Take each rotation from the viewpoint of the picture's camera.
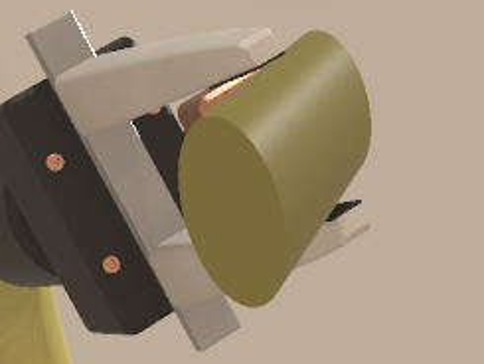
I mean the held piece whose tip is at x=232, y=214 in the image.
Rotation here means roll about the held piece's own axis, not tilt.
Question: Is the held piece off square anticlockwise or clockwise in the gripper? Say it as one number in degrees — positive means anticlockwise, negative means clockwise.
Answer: -13
